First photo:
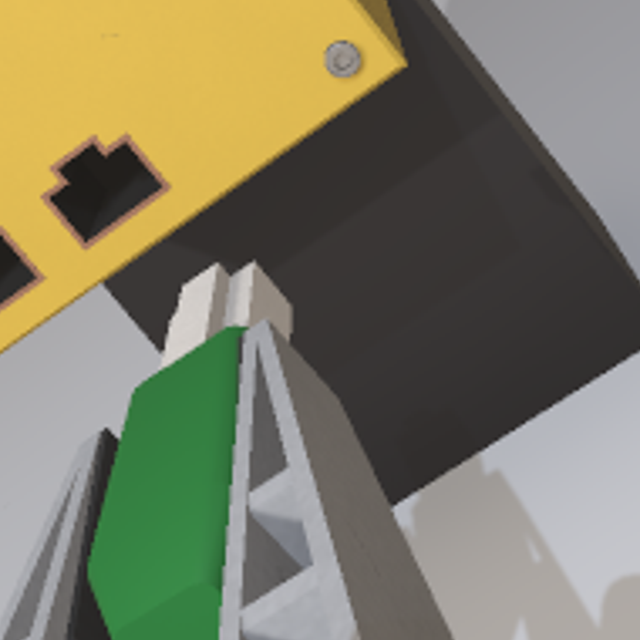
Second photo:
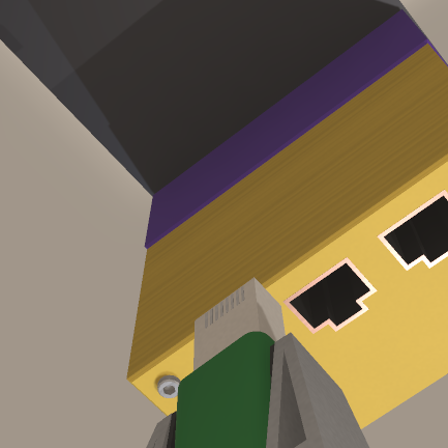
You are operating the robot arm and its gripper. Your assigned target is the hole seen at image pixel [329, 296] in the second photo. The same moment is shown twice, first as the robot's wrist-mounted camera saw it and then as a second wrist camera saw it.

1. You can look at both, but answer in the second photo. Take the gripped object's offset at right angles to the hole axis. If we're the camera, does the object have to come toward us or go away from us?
away from us
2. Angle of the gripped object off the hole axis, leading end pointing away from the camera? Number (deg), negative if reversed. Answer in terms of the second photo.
1.9
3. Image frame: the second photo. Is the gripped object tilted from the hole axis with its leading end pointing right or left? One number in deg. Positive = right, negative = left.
-1.0
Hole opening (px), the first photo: x=105, y=192
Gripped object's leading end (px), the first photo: x=231, y=310
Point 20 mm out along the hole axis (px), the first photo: x=71, y=274
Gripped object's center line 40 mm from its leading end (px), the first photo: x=190, y=620
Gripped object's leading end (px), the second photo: x=237, y=312
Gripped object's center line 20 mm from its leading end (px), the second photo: x=243, y=409
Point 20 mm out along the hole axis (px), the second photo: x=348, y=381
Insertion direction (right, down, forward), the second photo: [-0.05, -0.32, 0.95]
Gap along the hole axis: 12.9 mm
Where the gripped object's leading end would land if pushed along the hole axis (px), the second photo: x=236, y=262
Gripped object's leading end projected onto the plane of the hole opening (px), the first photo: x=237, y=253
